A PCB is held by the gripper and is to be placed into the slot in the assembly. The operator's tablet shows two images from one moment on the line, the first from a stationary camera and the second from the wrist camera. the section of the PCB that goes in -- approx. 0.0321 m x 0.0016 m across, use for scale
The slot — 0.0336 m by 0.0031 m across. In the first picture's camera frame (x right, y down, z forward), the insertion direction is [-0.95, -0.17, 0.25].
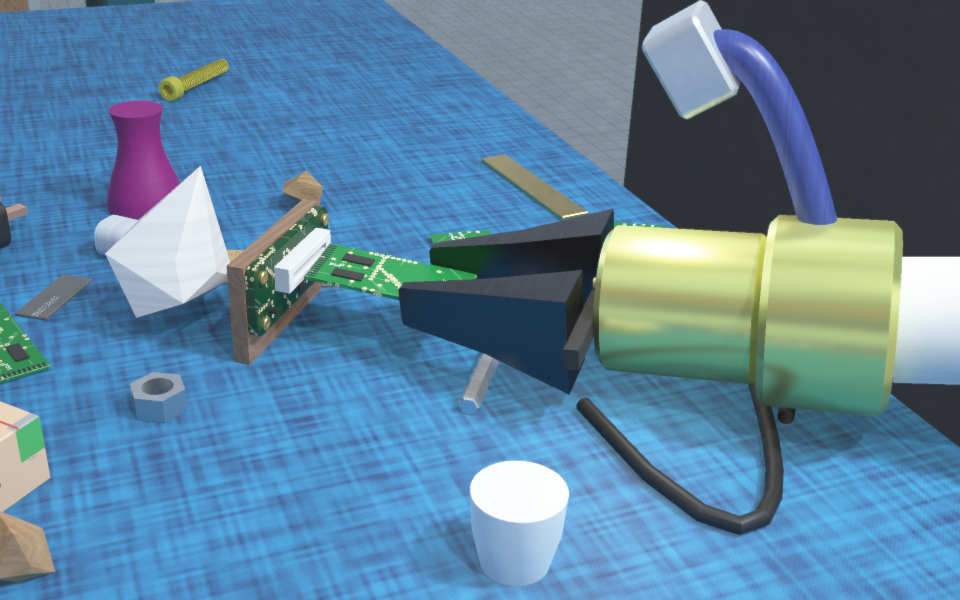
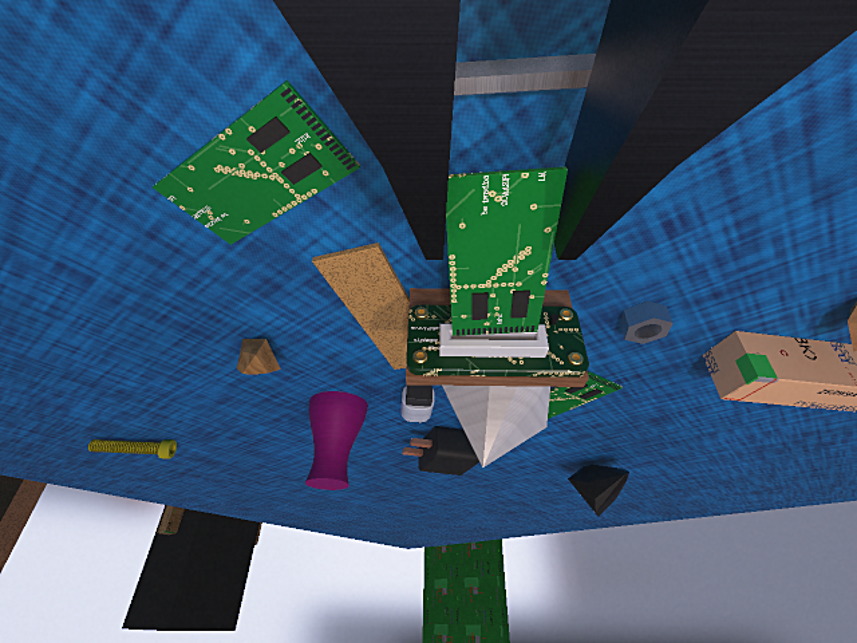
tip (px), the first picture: [317, 260]
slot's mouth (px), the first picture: [311, 260]
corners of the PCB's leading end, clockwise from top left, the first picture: [329, 242], [329, 246], [303, 279], [304, 276]
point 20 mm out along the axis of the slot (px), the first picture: [354, 268]
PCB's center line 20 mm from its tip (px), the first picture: [361, 270]
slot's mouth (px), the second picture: [493, 335]
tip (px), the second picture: [494, 332]
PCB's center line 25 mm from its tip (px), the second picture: [497, 286]
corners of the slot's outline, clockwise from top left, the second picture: [450, 331], [536, 332], [537, 339], [450, 338]
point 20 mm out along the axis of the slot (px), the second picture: [500, 303]
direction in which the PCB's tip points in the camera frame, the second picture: [0.08, 0.65, 0.76]
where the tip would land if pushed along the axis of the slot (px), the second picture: [493, 336]
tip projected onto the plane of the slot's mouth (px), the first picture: [311, 259]
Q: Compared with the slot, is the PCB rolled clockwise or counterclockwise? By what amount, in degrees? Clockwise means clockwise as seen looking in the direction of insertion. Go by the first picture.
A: counterclockwise, 1 deg
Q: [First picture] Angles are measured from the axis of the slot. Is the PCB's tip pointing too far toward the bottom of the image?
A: No
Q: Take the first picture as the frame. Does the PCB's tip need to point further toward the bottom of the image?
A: Yes
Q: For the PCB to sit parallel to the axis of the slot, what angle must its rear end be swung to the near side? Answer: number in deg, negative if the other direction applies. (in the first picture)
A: 6
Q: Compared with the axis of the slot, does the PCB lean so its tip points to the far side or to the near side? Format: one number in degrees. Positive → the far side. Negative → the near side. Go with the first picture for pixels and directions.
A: -6
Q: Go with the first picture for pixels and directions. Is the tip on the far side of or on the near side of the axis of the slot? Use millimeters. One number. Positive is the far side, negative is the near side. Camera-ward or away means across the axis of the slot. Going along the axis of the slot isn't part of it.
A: 0
